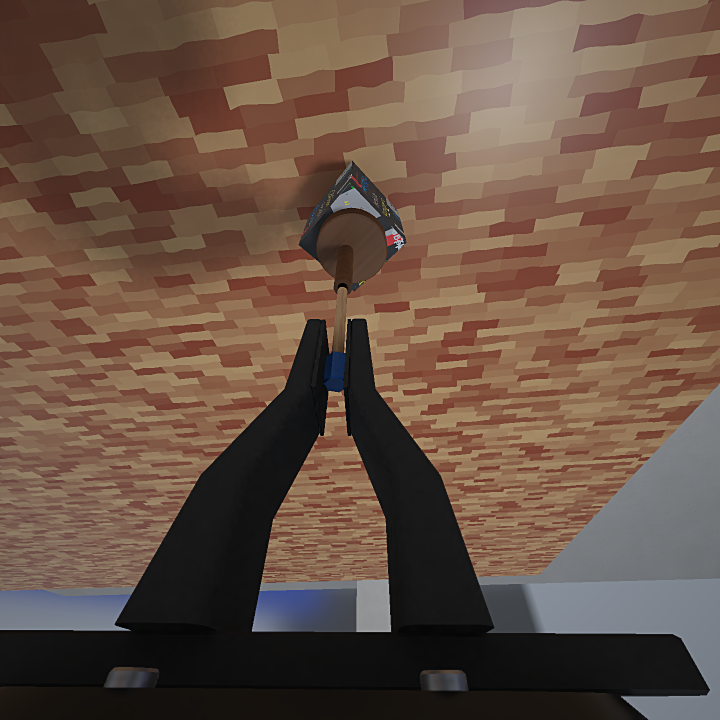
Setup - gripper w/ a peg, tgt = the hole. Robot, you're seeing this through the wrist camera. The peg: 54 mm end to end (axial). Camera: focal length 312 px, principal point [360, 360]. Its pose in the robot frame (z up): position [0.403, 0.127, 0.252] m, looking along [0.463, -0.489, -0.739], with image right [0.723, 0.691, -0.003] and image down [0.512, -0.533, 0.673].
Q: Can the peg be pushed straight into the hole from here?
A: Yes. It's lined up and straight, so push it straight in.

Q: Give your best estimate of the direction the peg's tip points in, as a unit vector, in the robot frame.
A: [0.00, -0.01, -1.00]

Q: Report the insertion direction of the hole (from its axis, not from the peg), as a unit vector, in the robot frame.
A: [0.00, 0.00, -1.00]
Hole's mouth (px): [342, 287]
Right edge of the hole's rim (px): [347, 288]
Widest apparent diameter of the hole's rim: 10 px
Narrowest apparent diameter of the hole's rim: 9 px
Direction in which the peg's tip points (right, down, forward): [0.00, -0.67, 0.74]
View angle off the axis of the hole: 29°
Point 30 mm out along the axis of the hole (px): [339, 330]
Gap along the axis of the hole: 2.8 mm
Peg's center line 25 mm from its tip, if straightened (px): [339, 327]
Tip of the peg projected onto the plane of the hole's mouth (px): [342, 287]
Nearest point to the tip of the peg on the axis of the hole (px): [342, 291]
